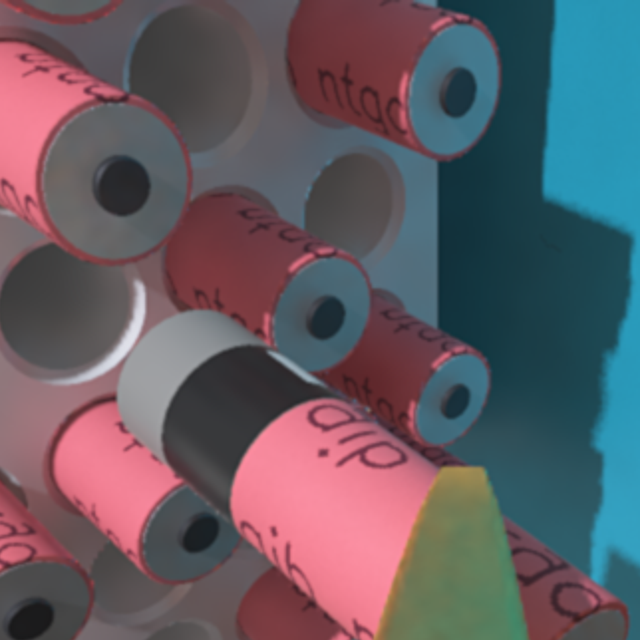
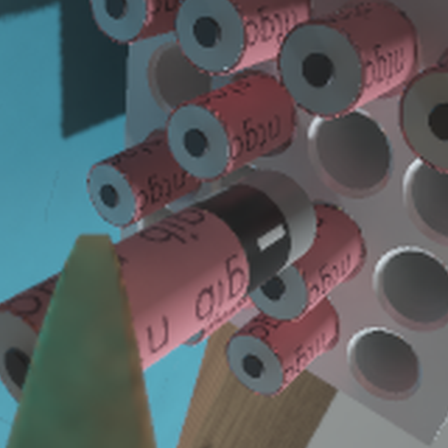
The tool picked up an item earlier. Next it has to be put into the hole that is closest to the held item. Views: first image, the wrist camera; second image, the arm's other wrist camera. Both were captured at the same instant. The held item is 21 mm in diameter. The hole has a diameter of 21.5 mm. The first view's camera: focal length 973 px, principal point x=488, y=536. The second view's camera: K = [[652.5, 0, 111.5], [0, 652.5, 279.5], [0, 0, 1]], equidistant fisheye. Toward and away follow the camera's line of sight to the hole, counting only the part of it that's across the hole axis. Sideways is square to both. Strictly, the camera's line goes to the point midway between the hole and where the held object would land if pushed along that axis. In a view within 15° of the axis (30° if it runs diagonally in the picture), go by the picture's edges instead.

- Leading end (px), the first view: x=187, y=380
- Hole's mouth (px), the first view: x=72, y=311
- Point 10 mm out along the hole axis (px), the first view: x=103, y=335
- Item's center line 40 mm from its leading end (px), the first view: x=375, y=533
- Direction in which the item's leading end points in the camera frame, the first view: [-0.70, -0.52, 0.48]
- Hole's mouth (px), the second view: x=349, y=152
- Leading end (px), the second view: x=275, y=215
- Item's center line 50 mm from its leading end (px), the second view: x=116, y=312
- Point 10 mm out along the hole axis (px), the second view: x=331, y=164
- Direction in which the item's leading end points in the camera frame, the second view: [0.70, -0.39, 0.60]
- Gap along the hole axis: 35.2 mm
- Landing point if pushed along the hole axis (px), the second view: x=346, y=165
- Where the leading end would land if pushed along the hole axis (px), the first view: x=65, y=289
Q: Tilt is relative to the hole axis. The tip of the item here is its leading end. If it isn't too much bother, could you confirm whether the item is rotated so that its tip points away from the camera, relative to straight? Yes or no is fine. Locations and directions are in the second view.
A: Yes
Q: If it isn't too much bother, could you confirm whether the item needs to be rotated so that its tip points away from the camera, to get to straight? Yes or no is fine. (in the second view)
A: No
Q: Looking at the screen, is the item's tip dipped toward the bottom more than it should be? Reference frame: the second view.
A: Yes
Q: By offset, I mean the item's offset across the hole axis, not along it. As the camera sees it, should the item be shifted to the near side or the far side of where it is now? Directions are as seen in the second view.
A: the near side
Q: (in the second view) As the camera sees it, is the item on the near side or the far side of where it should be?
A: the far side
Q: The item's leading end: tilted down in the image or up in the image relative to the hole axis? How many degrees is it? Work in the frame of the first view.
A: Up, 2°
